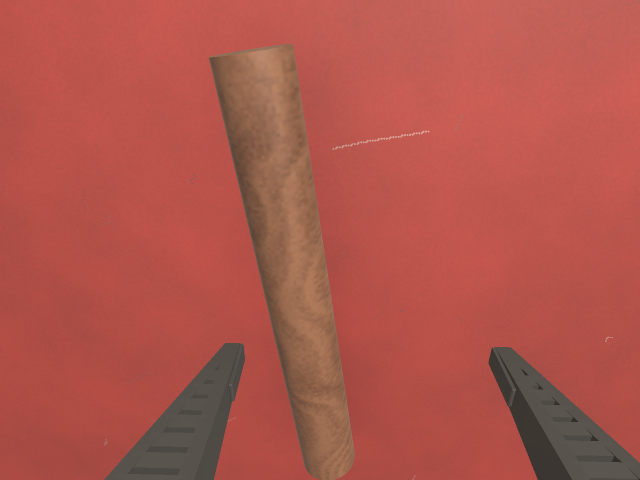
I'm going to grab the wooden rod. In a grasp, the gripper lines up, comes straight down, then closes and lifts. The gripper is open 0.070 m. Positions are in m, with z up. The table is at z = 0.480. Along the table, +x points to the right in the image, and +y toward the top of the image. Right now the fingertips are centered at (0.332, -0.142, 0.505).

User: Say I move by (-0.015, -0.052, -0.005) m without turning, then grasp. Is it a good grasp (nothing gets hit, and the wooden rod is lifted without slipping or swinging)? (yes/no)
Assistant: no

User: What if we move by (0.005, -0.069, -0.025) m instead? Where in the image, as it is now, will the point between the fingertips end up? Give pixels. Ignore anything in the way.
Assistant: (366, 441)

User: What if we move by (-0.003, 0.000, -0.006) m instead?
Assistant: (353, 338)

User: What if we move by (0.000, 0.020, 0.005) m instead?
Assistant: (371, 306)

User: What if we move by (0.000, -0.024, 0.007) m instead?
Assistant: (364, 431)
